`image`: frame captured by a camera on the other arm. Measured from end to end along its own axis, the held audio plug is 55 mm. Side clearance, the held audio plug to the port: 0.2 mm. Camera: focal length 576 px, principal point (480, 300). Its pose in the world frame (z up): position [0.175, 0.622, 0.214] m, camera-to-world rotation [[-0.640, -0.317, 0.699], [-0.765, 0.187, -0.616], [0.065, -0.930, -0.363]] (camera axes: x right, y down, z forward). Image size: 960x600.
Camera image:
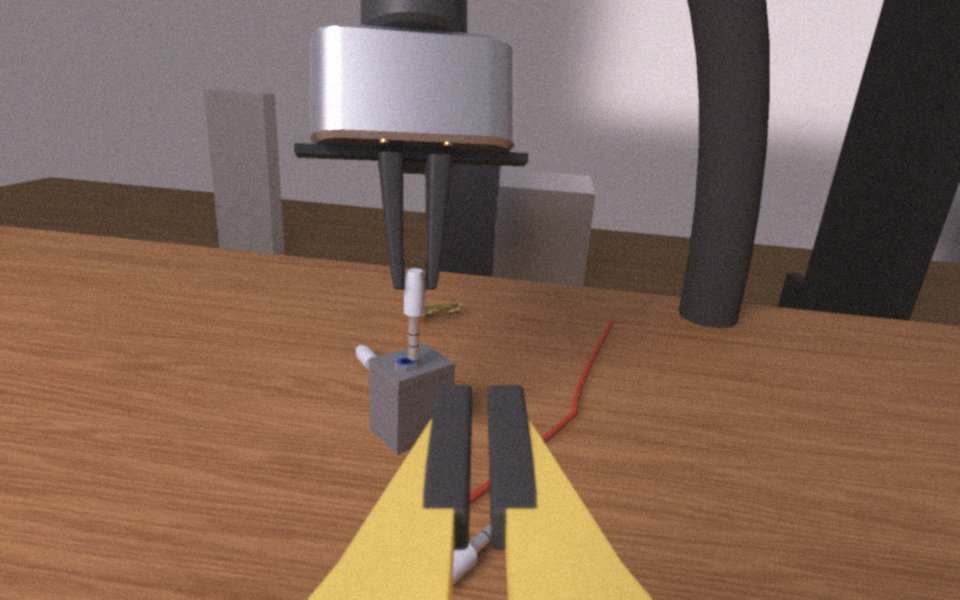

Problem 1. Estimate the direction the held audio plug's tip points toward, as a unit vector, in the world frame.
[0.00, -0.01, -1.00]
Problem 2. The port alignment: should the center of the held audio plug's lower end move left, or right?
left
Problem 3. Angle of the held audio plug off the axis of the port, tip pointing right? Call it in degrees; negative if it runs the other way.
0
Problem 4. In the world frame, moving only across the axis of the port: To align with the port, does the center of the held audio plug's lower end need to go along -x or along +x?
+x
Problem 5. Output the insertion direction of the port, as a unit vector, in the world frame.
[0.00, 0.00, -1.00]
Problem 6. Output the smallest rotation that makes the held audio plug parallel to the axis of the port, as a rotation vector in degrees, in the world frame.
[0, 0, 0]
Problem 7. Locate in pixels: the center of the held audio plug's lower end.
(413, 358)
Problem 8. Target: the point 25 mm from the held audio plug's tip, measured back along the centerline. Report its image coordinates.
(414, 320)
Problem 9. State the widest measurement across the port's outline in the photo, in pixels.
11
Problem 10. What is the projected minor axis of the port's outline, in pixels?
5
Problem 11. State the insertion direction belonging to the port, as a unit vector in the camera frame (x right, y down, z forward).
[-0.06, 0.93, 0.36]
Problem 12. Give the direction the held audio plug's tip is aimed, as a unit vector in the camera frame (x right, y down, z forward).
[-0.06, 0.93, 0.37]
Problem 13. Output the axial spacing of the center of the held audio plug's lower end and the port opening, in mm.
1.3
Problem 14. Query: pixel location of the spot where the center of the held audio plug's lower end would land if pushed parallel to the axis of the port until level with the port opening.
(413, 360)
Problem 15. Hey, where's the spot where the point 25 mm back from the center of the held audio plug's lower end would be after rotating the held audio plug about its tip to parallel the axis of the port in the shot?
(414, 320)
